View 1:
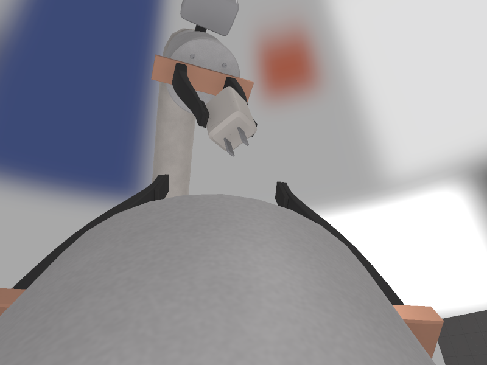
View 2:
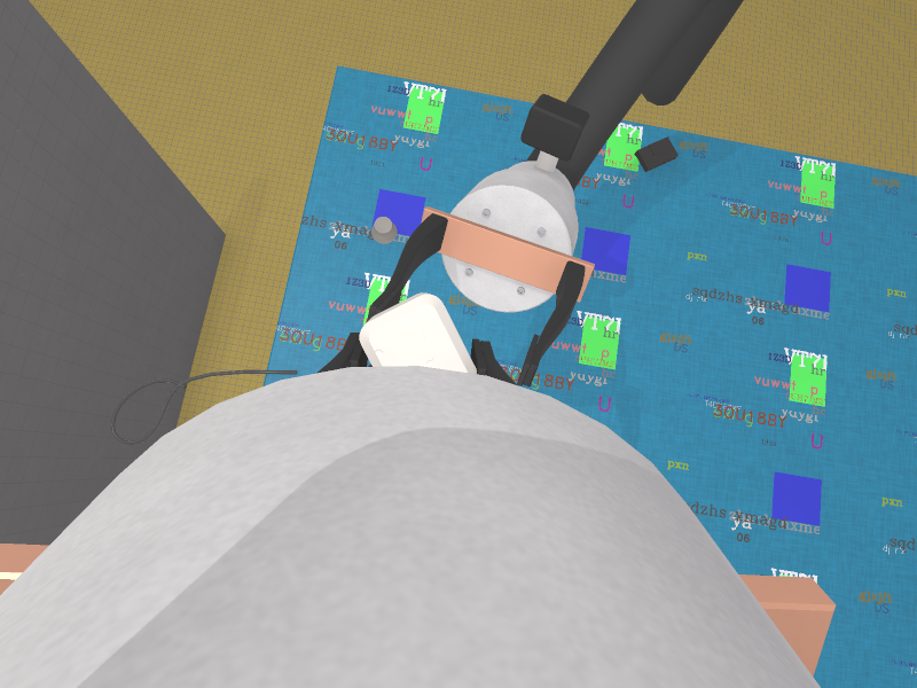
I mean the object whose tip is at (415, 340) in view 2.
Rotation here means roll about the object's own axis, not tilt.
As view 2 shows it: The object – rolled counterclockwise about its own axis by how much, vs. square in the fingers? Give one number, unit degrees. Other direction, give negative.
31
